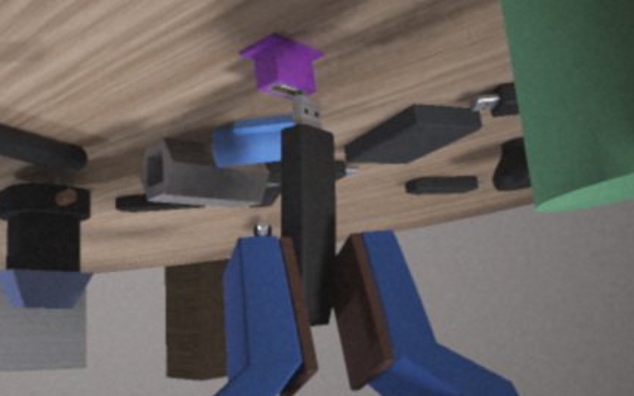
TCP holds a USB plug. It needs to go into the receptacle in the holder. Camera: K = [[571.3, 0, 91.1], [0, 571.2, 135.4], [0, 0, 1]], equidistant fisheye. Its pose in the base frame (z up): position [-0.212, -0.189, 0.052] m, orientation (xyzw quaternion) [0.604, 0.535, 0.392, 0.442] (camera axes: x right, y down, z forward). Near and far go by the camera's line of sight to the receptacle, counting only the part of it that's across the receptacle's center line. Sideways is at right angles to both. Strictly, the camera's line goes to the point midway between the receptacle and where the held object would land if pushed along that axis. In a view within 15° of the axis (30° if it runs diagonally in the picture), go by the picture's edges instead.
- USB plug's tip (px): (306,99)
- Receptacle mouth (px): (287,90)
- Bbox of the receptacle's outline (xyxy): [271, 85, 302, 95]
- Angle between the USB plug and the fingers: 29 degrees
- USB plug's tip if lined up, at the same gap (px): (288,95)
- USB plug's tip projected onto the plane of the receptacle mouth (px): (305,94)
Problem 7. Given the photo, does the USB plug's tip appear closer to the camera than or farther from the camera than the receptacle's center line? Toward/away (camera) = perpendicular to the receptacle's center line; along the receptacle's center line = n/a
Farther
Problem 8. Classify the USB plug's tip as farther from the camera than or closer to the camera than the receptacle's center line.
Farther
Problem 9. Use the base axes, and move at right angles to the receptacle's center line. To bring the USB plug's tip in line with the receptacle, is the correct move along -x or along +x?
-x
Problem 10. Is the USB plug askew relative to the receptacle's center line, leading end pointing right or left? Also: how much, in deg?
Right, 5 degrees
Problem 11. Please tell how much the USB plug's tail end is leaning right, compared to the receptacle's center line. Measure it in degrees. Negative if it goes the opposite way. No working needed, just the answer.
-5
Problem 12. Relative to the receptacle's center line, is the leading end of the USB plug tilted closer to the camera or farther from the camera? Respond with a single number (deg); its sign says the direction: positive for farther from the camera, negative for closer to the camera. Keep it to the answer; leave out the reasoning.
-2
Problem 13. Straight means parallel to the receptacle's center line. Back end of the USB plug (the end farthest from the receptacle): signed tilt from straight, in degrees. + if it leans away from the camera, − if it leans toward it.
2°
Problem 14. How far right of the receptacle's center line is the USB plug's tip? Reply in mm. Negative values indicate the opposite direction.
3.8
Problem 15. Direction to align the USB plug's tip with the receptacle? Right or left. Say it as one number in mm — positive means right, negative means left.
-3.8
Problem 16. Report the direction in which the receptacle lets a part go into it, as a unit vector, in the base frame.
[0.00, 0.00, -1.00]
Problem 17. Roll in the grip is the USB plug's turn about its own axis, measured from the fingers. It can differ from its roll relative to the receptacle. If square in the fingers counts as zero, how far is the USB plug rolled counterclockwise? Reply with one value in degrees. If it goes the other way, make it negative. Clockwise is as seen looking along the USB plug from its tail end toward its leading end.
-31
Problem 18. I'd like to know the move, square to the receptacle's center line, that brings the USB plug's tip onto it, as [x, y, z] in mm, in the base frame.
[-2.5, -4.6, 0.0]
